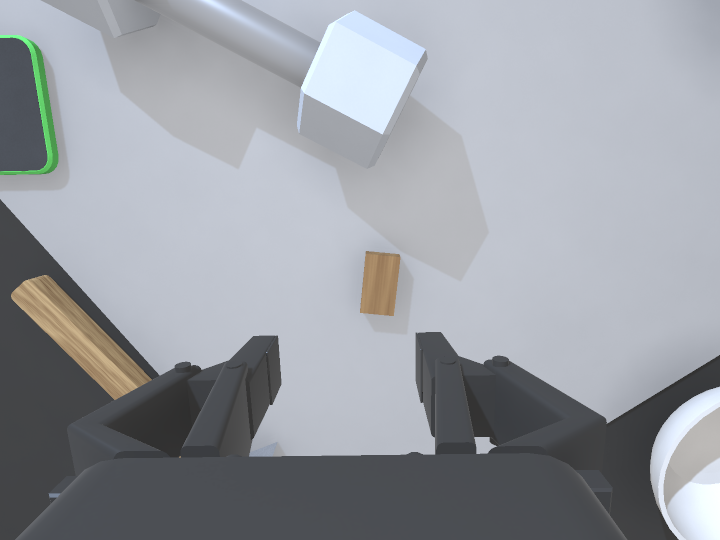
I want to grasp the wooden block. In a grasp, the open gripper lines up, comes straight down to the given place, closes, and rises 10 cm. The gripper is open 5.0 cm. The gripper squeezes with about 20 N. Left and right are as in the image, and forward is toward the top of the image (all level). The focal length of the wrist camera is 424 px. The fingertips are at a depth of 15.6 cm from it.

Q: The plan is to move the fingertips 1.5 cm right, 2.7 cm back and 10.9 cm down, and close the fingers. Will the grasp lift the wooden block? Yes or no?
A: No
